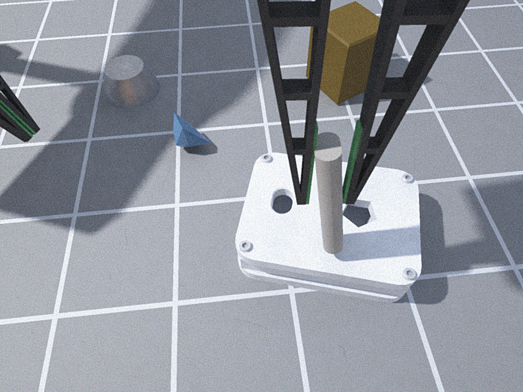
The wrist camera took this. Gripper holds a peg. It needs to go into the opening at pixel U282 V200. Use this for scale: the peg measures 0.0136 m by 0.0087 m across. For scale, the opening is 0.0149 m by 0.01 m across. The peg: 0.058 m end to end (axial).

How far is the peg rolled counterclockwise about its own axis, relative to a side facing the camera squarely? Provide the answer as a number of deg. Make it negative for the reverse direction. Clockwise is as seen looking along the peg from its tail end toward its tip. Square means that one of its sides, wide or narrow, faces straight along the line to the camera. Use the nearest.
4
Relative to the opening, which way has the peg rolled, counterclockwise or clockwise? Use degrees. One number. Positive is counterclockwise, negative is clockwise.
11
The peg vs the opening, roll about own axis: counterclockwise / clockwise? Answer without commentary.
counterclockwise
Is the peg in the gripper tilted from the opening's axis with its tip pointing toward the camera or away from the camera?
toward
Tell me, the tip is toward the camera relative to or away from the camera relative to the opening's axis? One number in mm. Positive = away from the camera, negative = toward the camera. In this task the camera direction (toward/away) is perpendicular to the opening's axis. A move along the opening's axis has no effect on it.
-21.3
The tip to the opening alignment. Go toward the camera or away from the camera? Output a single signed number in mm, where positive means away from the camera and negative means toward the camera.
21.3
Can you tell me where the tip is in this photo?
[332, 240]
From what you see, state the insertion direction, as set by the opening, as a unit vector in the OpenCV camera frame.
[0.01, 0.56, 0.83]
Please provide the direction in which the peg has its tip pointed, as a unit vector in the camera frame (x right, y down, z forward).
[0.17, 0.62, 0.76]
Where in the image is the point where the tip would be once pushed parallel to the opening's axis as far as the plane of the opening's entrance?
[330, 247]
